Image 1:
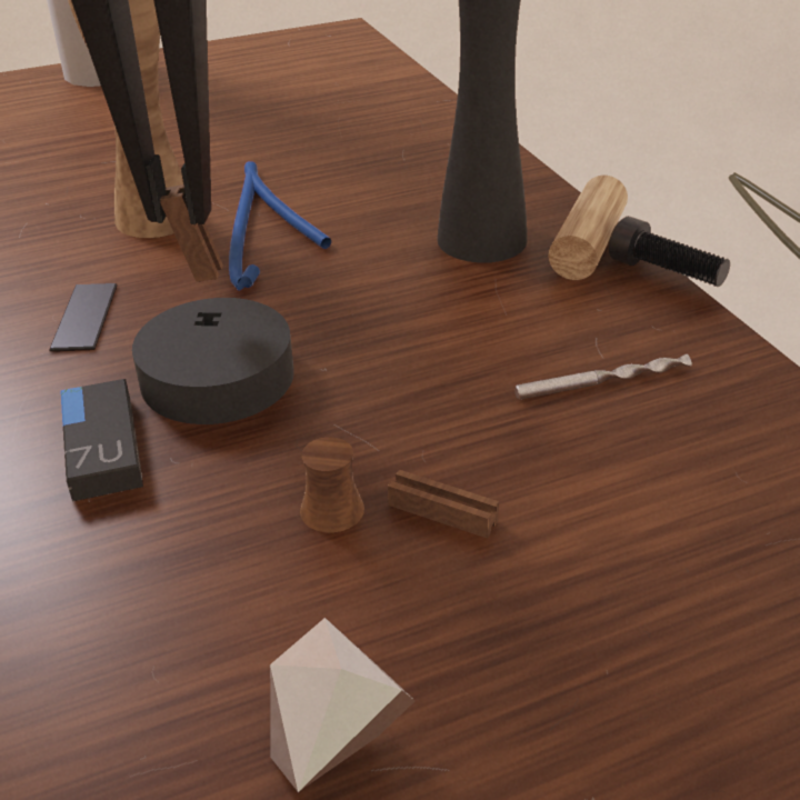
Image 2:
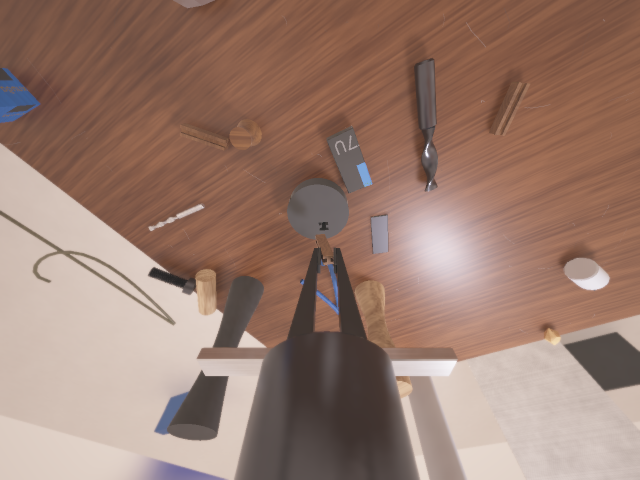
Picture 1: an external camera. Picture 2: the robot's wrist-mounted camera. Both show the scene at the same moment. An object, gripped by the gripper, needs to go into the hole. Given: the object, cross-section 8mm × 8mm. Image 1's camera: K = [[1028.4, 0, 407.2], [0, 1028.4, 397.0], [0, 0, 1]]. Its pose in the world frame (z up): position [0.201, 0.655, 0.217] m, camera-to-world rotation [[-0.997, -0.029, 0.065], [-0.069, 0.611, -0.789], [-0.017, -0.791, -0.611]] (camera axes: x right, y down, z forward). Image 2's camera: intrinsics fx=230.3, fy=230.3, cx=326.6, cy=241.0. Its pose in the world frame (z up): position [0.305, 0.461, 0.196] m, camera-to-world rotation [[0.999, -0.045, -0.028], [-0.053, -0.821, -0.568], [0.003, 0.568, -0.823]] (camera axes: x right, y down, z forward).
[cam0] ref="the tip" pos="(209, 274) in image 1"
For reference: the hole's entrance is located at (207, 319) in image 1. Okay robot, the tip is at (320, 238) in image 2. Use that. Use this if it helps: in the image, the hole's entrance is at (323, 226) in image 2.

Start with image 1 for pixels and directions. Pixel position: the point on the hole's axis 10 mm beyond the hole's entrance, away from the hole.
(204, 295)
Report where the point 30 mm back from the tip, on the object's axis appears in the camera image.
(177, 199)
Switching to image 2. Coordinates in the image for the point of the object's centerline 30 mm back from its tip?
(327, 257)
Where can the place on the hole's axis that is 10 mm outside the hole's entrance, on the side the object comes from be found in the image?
(323, 232)
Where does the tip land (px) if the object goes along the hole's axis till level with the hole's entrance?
(320, 227)
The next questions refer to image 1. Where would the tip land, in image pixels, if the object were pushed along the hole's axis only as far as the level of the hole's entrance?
(216, 318)
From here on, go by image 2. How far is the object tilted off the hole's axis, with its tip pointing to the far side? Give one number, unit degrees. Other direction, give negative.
4
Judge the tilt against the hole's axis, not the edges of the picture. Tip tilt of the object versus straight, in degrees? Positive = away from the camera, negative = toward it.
+4°
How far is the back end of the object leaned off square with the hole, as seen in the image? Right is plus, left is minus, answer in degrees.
12°
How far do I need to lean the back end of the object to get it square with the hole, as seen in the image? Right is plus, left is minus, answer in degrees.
-12°
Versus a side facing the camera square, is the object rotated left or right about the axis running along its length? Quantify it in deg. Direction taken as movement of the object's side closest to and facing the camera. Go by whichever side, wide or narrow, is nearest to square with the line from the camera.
Can't tell exactly from this view: probably between 7 degrees left and 25 degrees right. I'd look again from closer, or from another side.
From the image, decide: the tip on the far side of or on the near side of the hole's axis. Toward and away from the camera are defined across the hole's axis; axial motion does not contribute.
far side
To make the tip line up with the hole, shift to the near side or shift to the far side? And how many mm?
near side, 1.1 mm
